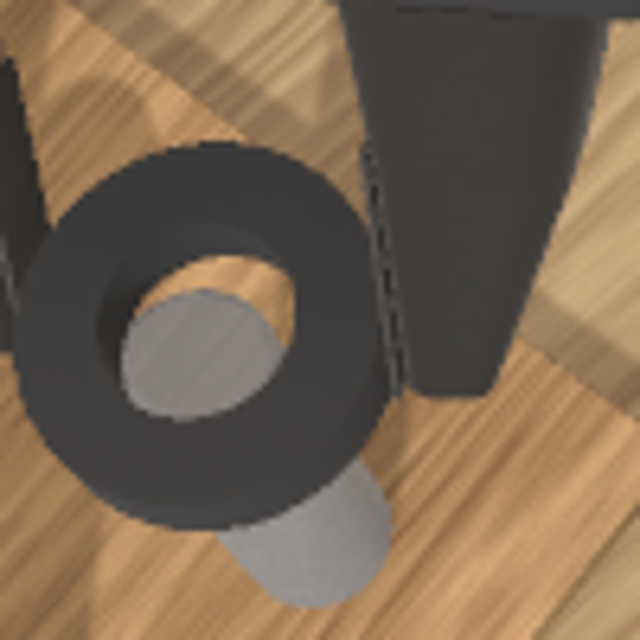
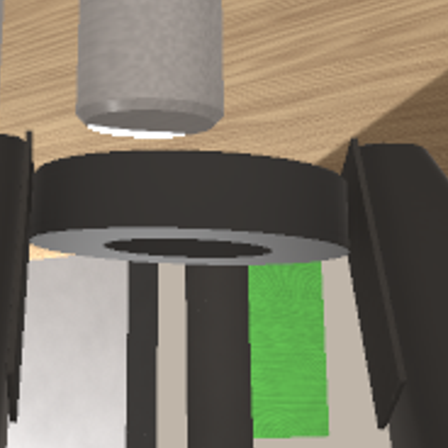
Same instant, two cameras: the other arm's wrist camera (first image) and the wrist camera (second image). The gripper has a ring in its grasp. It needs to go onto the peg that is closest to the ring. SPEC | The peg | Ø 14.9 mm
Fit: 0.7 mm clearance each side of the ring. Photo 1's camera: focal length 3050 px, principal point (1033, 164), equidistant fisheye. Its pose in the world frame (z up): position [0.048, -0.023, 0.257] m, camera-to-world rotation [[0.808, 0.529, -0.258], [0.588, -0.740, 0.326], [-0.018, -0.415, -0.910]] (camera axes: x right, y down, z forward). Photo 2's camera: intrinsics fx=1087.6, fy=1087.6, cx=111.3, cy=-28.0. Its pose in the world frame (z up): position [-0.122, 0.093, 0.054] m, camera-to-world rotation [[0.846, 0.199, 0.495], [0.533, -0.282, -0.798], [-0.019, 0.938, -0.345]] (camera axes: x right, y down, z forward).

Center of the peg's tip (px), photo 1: (191, 369)
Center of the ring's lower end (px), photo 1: (218, 350)
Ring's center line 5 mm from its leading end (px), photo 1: (200, 327)
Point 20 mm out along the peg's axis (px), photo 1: (121, 275)
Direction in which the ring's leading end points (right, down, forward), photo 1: [0.04, 0.42, 0.91]
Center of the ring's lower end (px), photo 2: (188, 179)
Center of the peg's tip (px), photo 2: (149, 124)
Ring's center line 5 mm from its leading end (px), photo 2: (187, 231)
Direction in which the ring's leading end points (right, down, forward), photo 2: [0.04, -0.94, 0.35]
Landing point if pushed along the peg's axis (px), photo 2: (188, 125)
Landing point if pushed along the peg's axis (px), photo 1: (235, 374)
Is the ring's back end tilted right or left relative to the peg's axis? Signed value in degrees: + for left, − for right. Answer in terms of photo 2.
1
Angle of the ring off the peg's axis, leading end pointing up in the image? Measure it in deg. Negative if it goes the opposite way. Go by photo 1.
0
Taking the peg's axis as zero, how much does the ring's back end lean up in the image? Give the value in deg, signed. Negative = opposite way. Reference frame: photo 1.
0
